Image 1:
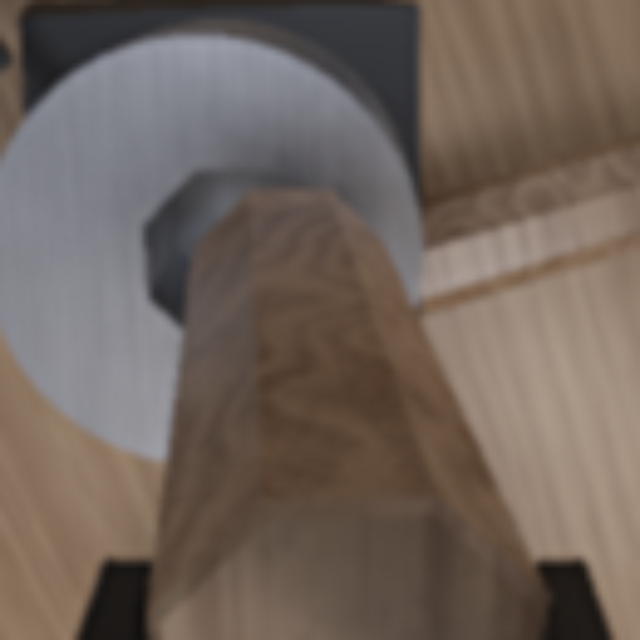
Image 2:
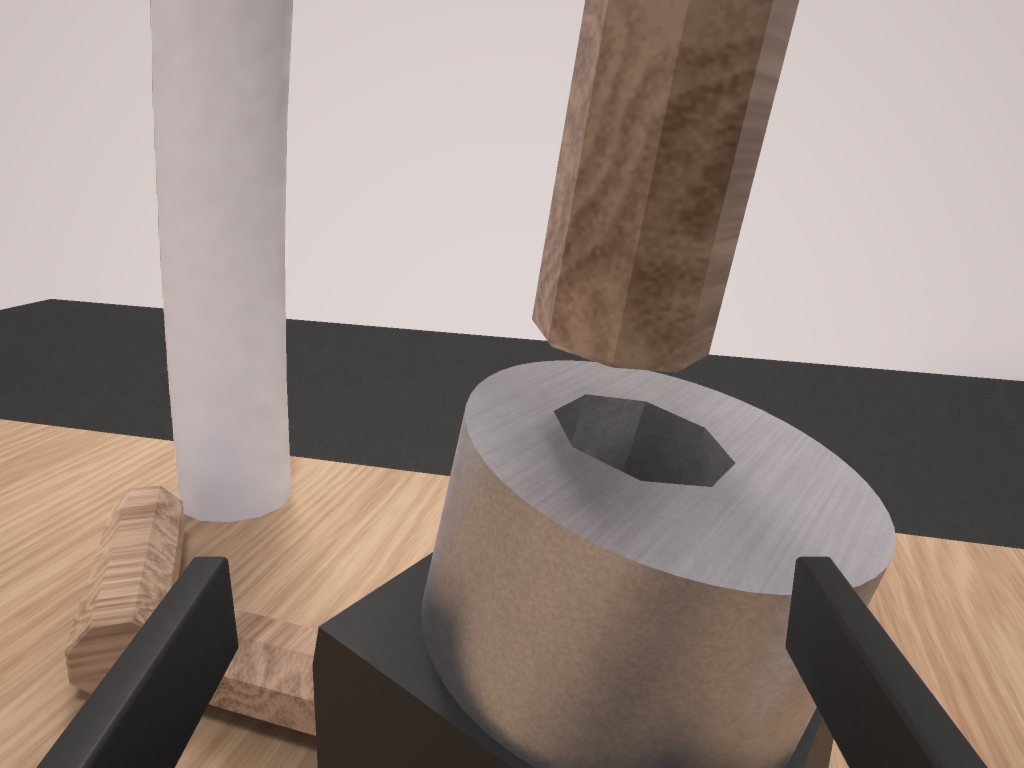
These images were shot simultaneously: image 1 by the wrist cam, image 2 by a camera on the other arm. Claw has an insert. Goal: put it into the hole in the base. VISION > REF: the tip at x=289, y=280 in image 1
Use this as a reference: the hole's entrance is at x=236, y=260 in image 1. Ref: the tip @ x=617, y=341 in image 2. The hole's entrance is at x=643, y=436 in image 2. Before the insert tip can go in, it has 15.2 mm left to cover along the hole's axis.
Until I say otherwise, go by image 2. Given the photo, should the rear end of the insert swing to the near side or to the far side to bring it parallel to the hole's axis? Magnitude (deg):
Near side, 1 degree

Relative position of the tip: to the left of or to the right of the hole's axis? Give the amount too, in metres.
Left, 0.0095 m

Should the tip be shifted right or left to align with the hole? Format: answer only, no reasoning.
Right

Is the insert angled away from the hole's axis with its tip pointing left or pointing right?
Right

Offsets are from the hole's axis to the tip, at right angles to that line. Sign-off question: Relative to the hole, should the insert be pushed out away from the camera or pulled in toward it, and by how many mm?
In toward the camera, 2.5 mm
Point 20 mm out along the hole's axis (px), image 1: x=225, y=293
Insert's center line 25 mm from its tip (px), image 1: x=296, y=328
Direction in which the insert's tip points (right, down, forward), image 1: [-0.08, -0.28, 0.96]
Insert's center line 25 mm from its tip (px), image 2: x=647, y=202
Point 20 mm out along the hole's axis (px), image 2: x=676, y=336
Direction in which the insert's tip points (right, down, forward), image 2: [-0.15, 0.92, 0.36]
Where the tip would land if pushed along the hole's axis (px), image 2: x=595, y=415
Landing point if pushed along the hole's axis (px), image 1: x=293, y=255

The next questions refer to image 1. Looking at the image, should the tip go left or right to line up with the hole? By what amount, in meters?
Left, 0.0093 m

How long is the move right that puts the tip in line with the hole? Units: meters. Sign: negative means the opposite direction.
-0.0093
